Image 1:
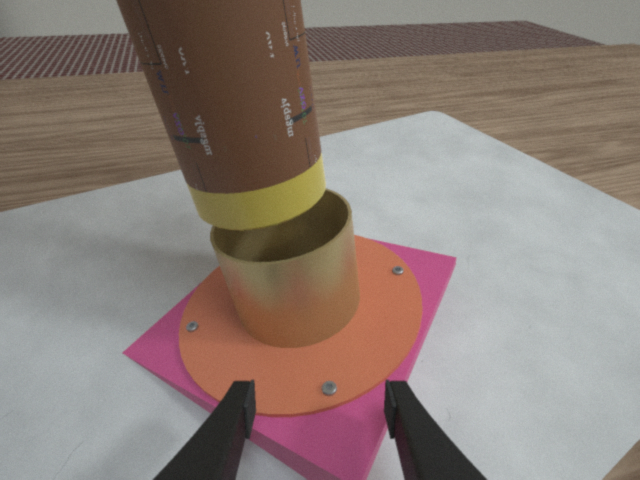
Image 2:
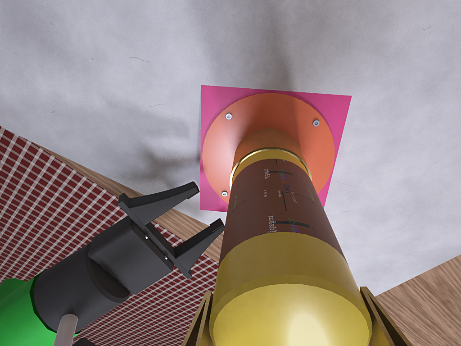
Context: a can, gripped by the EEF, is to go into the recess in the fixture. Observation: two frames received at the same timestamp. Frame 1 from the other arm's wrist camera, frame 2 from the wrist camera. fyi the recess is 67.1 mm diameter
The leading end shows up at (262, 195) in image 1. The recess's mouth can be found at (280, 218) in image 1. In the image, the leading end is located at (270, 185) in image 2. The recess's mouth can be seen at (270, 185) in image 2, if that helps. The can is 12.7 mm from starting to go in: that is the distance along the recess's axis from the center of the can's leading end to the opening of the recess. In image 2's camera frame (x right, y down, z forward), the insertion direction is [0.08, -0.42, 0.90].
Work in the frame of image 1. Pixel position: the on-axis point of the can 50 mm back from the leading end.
(234, 86)

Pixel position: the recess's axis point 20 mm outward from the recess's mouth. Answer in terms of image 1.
(272, 182)

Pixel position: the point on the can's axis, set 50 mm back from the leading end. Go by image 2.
(274, 222)

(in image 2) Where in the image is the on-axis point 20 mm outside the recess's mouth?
(271, 197)

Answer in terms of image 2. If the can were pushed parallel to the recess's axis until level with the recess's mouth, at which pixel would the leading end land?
(269, 178)

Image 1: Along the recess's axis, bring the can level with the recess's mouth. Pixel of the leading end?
(268, 218)

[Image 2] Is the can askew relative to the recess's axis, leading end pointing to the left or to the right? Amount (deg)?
0.0°

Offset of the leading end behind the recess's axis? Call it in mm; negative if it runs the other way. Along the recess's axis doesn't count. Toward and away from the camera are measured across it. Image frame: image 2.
-6.8
